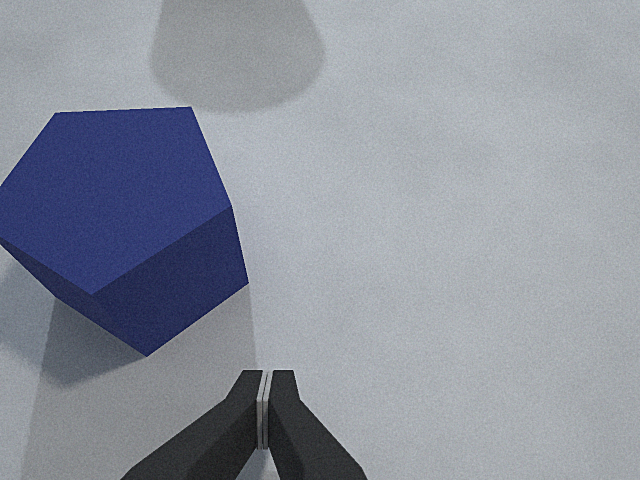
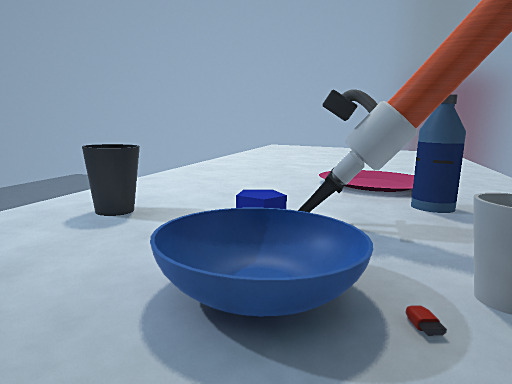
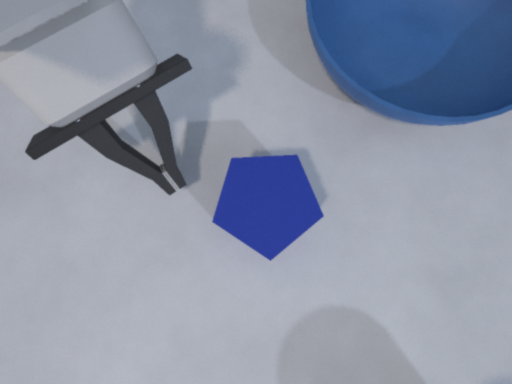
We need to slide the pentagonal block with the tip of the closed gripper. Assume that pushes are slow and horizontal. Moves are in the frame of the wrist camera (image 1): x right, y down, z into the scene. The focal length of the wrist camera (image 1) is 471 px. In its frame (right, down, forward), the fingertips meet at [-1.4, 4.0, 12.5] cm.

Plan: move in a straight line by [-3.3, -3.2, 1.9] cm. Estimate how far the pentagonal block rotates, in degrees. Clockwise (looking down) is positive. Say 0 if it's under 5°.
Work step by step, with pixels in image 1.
The push goes from [268, 392] to [167, 267].
In image 1, it goes mostly up.
The center of mass is at [136, 227]. Projected to the push's height, it's at [144, 241].
The push's line passes through the center of mass.
Pushing up, through the center of mass, slides it with almost no turn.
Answer: 0
